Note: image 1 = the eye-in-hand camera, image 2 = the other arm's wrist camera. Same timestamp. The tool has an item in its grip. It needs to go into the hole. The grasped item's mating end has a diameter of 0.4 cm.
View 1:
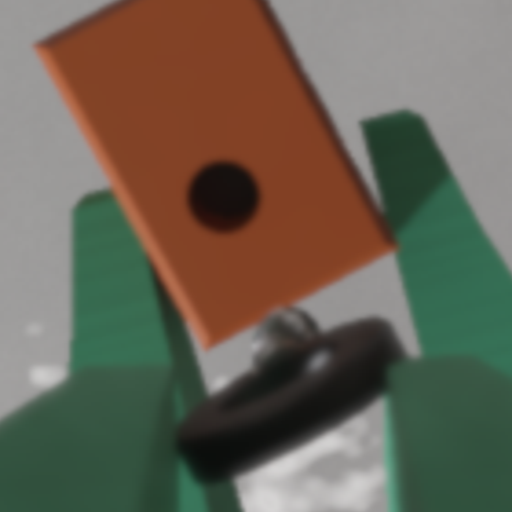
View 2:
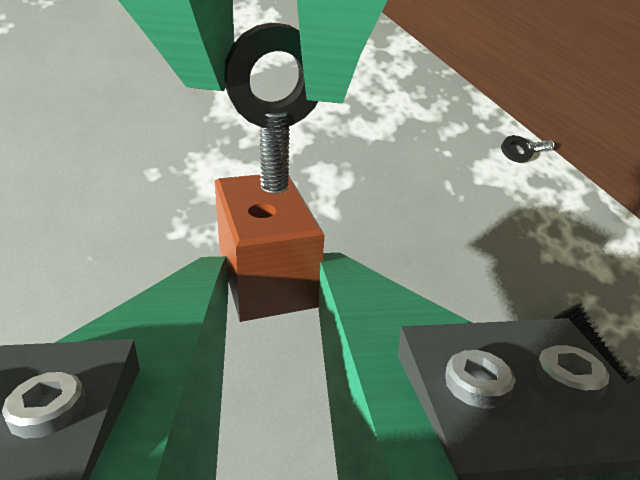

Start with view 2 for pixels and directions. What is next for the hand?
Move the item 1.9 mm to the left and 8.1 mm further from the camera. Then push it straight in.
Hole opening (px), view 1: [223, 197]
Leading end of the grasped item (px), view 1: [288, 339]
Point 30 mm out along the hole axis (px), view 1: [202, 268]
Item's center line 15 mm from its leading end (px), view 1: [289, 396]
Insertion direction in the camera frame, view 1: [-0.07, -0.16, 0.98]
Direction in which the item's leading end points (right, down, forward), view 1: [-0.07, -0.16, 0.98]
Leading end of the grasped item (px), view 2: [274, 187]
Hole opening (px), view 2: [262, 210]
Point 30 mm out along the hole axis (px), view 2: [259, 11]
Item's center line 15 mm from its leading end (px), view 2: [275, 79]
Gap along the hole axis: 8.7 mm
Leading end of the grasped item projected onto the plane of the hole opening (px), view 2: [274, 238]
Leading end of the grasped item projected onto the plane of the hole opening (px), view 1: [288, 313]

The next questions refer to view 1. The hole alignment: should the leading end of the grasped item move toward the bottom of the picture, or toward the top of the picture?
Up
